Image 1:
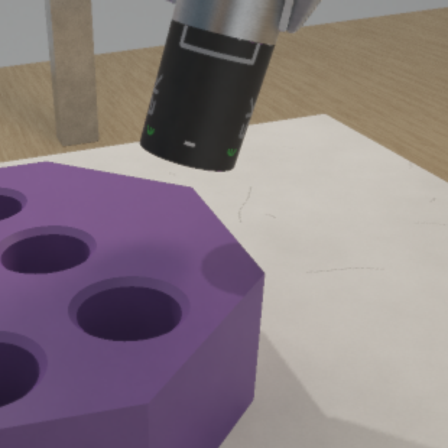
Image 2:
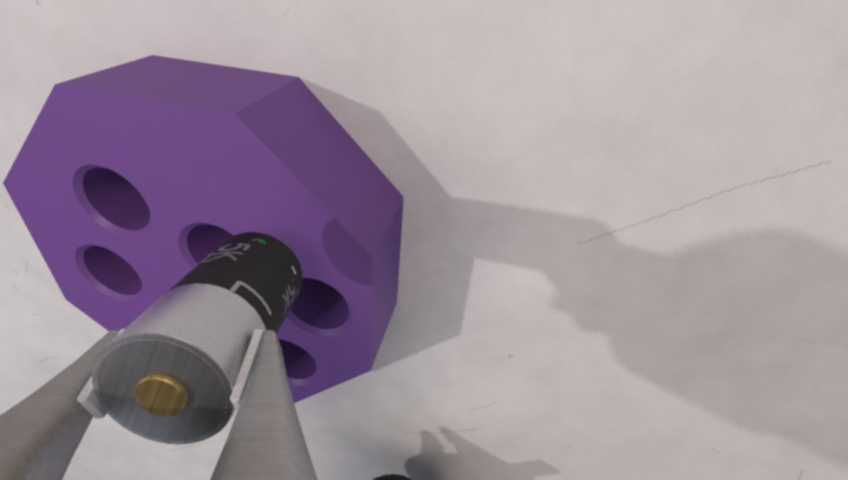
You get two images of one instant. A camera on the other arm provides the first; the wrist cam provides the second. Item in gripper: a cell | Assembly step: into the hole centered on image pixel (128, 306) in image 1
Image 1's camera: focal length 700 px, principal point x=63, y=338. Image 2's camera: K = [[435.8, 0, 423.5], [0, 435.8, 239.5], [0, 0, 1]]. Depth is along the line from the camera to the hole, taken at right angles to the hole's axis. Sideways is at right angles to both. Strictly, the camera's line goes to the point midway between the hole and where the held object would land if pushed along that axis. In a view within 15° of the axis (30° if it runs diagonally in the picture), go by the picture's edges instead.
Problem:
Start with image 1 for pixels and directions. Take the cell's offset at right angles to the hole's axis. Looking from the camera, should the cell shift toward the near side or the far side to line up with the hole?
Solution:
Near side

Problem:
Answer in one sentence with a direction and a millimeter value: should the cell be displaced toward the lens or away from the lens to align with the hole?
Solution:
It should be displaced 34.3 mm toward the lens.

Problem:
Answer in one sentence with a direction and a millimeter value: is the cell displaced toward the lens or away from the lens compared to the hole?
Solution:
It is displaced 34.3 mm away from the lens.

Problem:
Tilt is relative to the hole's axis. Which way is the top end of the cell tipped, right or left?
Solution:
It's tipped right.

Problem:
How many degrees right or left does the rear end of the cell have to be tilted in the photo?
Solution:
16° left.

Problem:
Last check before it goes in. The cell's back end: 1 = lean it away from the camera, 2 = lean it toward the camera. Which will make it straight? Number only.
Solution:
2

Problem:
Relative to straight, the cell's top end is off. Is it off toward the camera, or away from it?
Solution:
away

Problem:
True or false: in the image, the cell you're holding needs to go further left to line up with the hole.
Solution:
True
